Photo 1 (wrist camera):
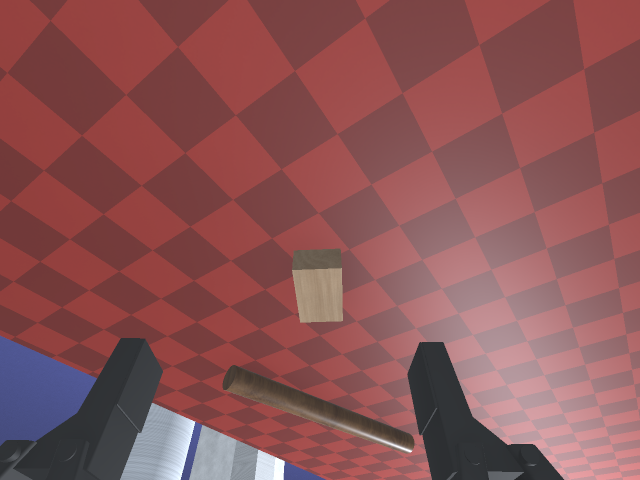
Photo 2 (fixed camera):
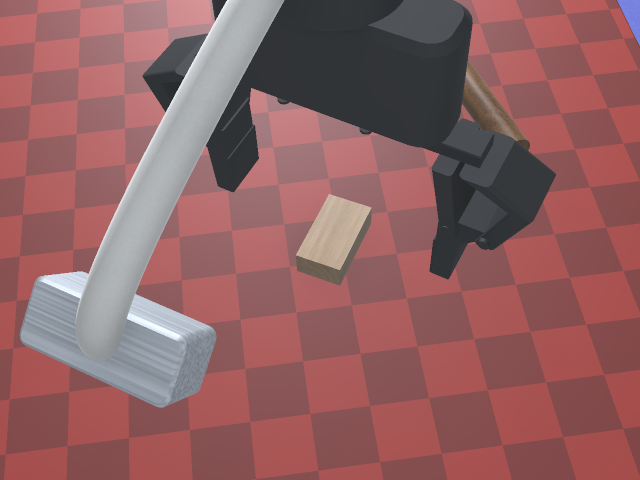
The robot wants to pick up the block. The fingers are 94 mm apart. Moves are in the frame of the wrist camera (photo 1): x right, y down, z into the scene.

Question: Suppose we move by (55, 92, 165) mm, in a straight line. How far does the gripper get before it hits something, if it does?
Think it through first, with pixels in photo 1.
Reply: Path of the gripper's tip: (284, 357) to (370, 400)
Height above the table: 56 mm to -6 mm
After 131 mm, a finger hits the rod at (274, 399).
Answer: About 131 mm
